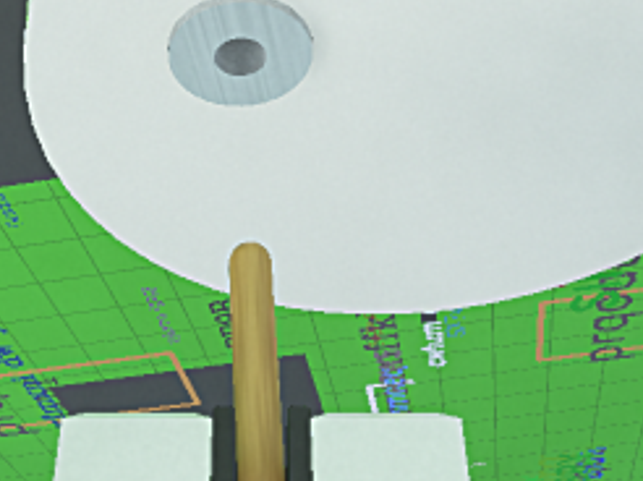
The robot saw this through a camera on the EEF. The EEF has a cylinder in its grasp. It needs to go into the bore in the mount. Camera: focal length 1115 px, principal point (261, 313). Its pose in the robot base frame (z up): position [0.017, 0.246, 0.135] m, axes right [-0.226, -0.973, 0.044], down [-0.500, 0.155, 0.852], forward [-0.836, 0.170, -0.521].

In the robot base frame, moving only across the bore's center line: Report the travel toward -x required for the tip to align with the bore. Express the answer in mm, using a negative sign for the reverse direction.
-1

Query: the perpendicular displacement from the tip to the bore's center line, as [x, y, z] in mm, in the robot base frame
[0.6, -0.1, 0.0]

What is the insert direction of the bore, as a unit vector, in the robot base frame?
[0.00, 0.00, -1.00]

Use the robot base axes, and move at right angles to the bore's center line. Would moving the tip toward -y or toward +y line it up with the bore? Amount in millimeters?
0 mm

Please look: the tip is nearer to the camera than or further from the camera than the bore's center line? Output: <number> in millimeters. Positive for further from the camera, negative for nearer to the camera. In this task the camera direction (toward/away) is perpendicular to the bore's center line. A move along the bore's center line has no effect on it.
1

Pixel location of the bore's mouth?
(240, 57)

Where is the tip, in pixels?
(249, 245)

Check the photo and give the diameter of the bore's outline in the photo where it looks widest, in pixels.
53

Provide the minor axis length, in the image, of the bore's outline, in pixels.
38

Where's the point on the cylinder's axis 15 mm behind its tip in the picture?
(255, 364)

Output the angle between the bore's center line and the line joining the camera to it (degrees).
46

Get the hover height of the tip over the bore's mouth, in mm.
28

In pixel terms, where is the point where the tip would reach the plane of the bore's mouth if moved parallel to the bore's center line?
(240, 61)
